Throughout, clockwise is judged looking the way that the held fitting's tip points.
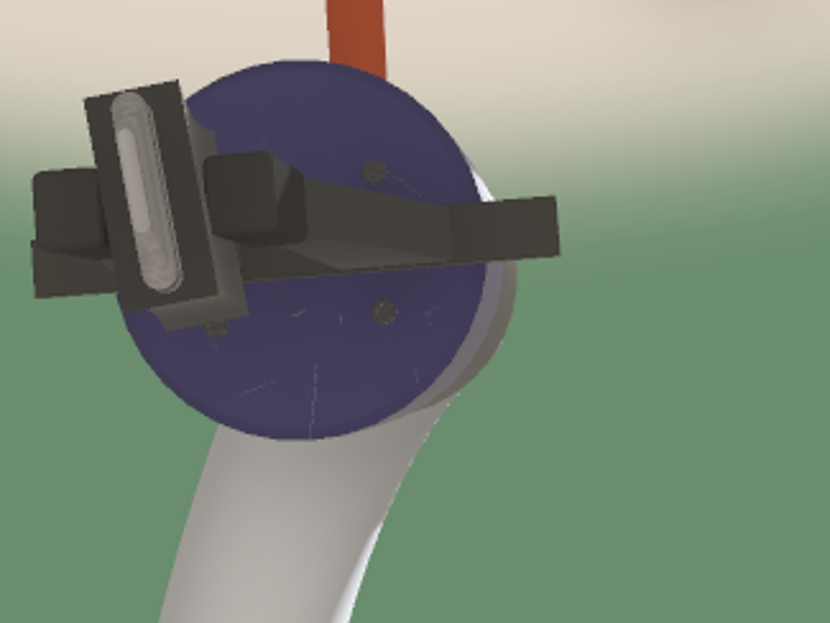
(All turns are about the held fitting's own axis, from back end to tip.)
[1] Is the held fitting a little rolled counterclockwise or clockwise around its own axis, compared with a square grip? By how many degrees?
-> 7 deg clockwise
